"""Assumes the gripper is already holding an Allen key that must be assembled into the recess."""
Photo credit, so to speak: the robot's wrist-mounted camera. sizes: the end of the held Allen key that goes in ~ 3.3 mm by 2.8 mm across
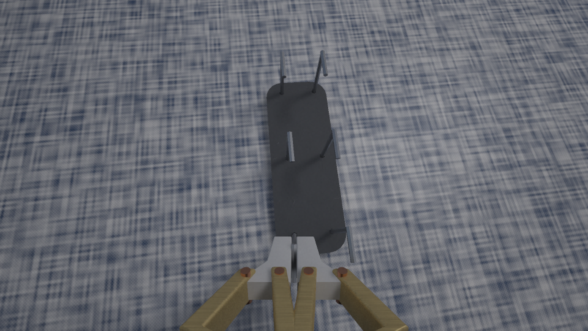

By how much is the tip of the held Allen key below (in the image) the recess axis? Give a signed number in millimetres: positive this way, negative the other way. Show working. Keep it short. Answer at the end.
Leading end at [294, 235], recess at [294, 235]
Gap along the axis ≈ 0.3 mm
Pushed straight in, it lands at [294, 235]
Its miss has a component of 0.1 px toward the top of the picture
Scale that way ≈ 1.43 px/mm
Offset = 0.1 / 1.43 = 0.1 mm
Answer: -0.1
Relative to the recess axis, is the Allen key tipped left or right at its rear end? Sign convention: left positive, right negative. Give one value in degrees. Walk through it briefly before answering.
Leading end at [294, 235]
50 mm back along its center line: [293, 247]
If it were straight, that would be at [299, 233]
The difference has a component of 5.5 px left
At about 1.88 px/mm, that's 5.5 / 1.88 = 2.9 mm
Its rear end leans asin(2.9 / 50) = 3° that way, so its leading end points right
Answer: +3
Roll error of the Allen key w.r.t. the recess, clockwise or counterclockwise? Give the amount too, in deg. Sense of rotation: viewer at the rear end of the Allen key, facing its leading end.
Can't tell exactly from this view: probably between 44° clockwise and 8° counterclockwise. I'd look again from closer, or from another side.
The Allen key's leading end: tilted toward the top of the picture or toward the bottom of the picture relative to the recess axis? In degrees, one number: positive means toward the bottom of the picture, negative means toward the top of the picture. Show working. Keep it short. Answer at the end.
Leading end at [294, 235]
50 mm back along its center line: [293, 247]
If it were straight, that would be at [299, 233]
The difference has a component of 13.5 px toward the bottom of the picture
At about 1.97 px/mm, that's 13.5 / 1.97 = 6.9 mm
Its rear end leans asin(6.9 / 50) = 8° that way, so its leading end points toward the top of the picture
Answer: -8
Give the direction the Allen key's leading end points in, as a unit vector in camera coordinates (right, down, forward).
[0.01, 0.15, 0.99]
